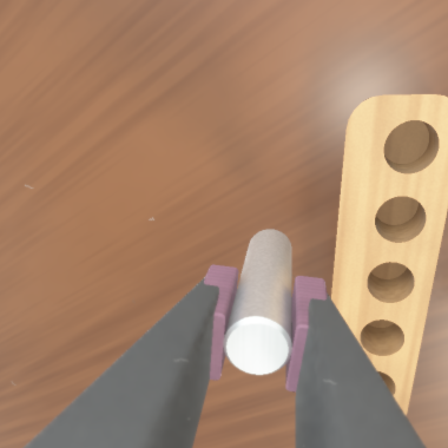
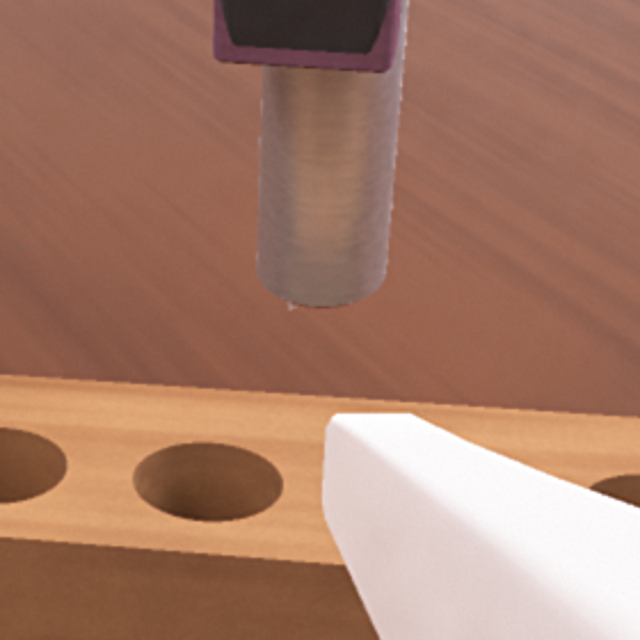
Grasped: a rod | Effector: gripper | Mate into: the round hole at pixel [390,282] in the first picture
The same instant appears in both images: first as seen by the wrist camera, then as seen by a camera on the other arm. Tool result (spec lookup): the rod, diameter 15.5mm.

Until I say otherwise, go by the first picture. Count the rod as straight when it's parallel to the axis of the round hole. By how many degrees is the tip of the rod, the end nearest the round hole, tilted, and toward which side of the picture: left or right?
9° to the left

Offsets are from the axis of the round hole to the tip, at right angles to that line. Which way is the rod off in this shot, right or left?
It's off to the left.

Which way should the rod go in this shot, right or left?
It should go right.

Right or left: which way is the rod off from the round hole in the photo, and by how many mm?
Left, 43 mm

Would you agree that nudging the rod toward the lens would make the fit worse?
Yes
